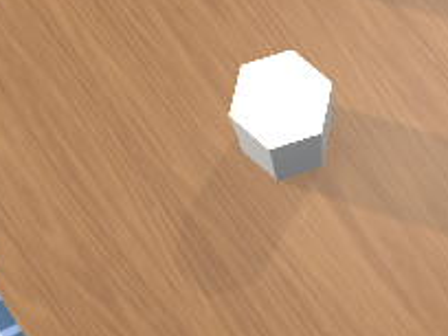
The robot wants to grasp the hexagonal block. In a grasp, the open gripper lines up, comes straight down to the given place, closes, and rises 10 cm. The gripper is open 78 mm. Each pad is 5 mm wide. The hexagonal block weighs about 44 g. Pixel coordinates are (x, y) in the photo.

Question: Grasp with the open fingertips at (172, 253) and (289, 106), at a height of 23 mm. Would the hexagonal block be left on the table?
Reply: Yes
